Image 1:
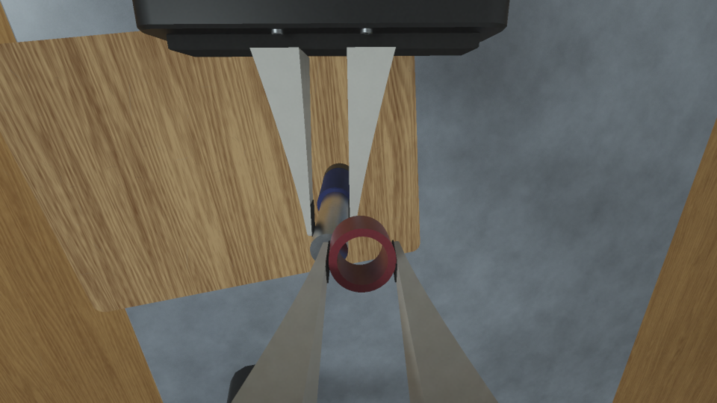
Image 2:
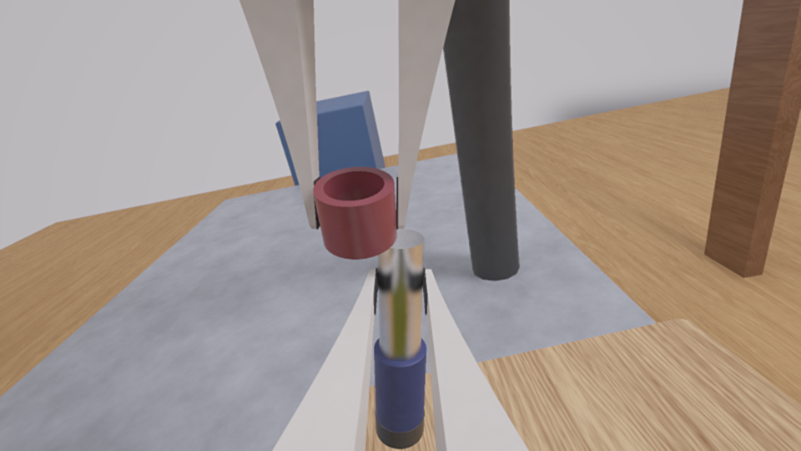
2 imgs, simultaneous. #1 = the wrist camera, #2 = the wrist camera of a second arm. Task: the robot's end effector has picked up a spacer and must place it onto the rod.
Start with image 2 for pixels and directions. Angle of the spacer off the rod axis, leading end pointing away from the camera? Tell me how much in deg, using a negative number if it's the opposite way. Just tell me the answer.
12
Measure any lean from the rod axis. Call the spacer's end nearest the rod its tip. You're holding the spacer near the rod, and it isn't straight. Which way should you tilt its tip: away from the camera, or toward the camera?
toward
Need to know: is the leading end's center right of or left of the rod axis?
left
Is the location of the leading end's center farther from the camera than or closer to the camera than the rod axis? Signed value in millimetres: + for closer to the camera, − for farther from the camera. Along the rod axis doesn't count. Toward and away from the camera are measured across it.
5
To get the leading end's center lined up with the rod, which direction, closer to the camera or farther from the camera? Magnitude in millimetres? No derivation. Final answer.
5 mm farther
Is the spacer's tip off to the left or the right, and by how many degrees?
The right, 3°
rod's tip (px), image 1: [329, 250]
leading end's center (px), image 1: [359, 243]
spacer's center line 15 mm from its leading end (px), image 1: [361, 256]
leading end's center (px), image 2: [360, 236]
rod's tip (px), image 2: [400, 238]
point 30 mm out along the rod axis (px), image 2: [401, 157]
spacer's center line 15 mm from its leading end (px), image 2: [355, 199]
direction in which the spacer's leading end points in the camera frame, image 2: [0.04, 0.82, 0.58]
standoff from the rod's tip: 3 mm
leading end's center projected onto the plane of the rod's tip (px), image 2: [360, 244]
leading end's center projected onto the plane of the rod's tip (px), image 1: [359, 240]
